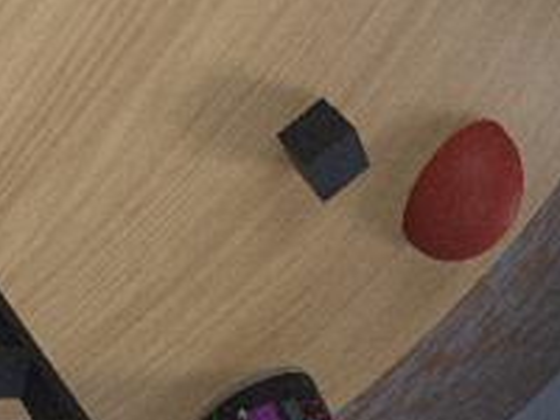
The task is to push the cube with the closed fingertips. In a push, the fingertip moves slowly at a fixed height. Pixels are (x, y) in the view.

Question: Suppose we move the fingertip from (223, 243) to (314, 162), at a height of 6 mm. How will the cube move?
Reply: It slides, and turns counterclockwise by about 45° (seen from above).
